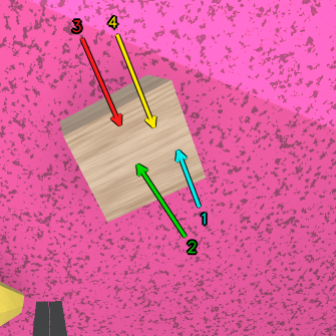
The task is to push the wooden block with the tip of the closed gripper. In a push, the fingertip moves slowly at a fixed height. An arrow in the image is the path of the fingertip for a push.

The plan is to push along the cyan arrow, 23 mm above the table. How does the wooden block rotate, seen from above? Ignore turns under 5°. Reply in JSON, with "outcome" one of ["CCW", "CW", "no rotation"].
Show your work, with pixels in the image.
The push goes from [198, 206] to [178, 151].
In the image, it goes mostly up.
The center of mass is at [127, 147]. Projected to the push's height, it's at [131, 151].
The push's line passes right of the center of mass.
Pushing up, right of the center of mass, turns it counterclockwise.
Answer: {"outcome": "CCW"}
